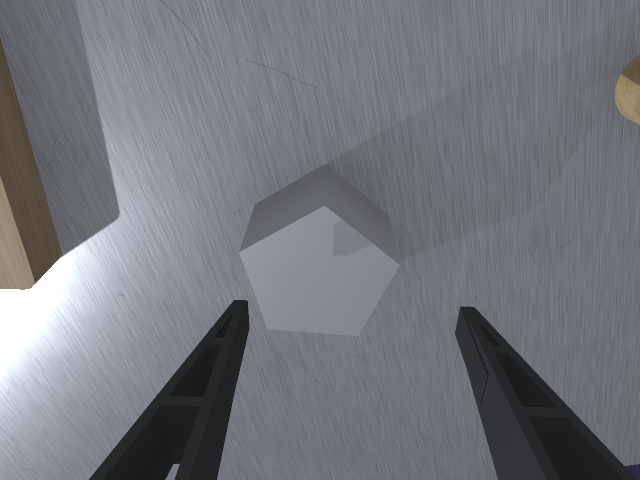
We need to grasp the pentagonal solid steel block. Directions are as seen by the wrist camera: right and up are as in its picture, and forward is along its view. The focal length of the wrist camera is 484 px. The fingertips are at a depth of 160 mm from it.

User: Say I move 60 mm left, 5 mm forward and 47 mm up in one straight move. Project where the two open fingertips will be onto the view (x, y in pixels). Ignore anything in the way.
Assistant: [74, 174] and [276, 180]

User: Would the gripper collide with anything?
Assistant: Yes

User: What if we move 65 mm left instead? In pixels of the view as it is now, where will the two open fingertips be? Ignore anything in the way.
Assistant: [51, 314] and [259, 320]

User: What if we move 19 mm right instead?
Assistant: [306, 314] and [514, 320]
